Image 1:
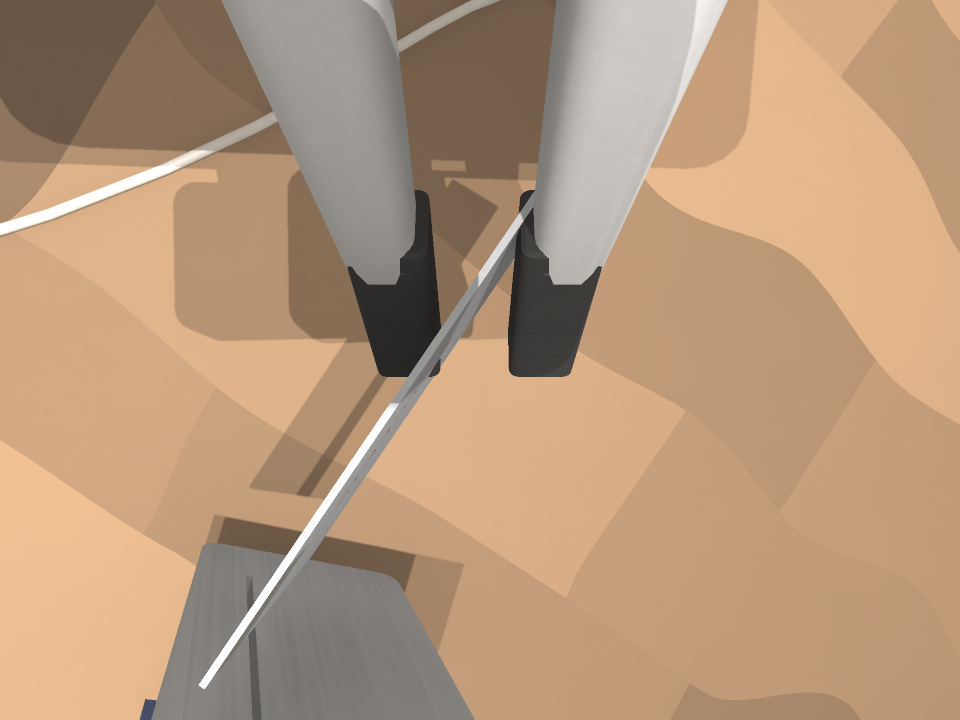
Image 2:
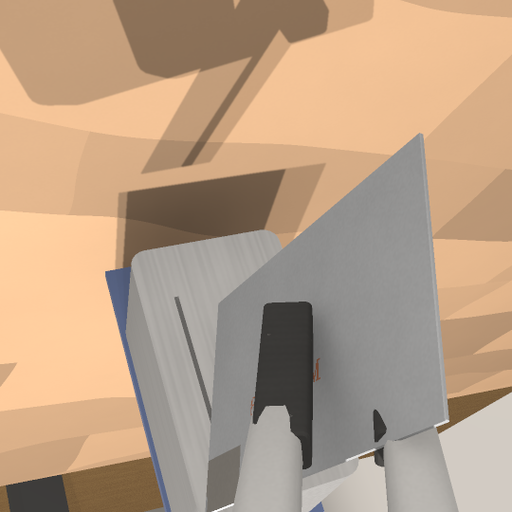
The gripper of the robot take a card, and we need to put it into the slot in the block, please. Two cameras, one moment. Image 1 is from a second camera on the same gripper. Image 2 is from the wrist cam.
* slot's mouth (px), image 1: (252, 637)
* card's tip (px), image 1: (267, 606)
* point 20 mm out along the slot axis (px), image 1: (286, 521)
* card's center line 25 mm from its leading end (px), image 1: (357, 474)
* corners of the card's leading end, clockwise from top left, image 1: (304, 557), (308, 559), (208, 685), (202, 680)
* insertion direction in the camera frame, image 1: [-0.29, 0.96, 0.01]
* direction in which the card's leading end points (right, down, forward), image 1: [-0.56, 0.83, 0.03]
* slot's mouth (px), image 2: (202, 387)
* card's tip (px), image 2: (213, 402)
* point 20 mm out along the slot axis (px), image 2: (212, 359)
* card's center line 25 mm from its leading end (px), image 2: (260, 372)
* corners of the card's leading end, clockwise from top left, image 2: (217, 308), (220, 309), (208, 508), (205, 508)
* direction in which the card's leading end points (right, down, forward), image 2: [-0.54, 0.41, 0.73]
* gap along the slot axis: 8.3 mm
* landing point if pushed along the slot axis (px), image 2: (209, 412)
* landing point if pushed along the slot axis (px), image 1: (252, 657)
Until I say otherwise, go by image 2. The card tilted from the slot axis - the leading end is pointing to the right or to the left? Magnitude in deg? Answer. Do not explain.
17° left
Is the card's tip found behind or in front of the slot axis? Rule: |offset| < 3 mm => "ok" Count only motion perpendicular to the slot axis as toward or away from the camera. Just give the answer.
in front
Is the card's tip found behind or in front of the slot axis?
in front
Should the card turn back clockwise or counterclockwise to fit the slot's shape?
counterclockwise
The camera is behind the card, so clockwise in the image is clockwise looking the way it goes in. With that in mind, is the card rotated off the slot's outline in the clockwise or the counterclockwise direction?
It's rotated off in the clockwise direction.
